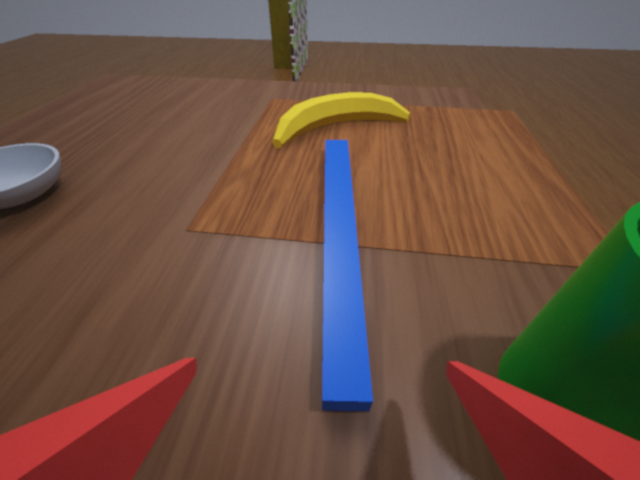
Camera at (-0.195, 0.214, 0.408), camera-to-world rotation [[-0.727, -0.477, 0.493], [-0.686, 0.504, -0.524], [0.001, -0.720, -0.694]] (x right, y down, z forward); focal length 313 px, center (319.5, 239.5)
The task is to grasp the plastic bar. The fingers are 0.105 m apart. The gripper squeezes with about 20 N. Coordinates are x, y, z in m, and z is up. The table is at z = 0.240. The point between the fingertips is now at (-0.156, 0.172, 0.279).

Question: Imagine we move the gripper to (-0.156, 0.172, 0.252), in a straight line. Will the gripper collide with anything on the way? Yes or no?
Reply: No

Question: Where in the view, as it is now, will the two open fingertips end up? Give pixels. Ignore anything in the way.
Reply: (211, 389) and (430, 392)

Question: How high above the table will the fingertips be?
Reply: 0.012 m
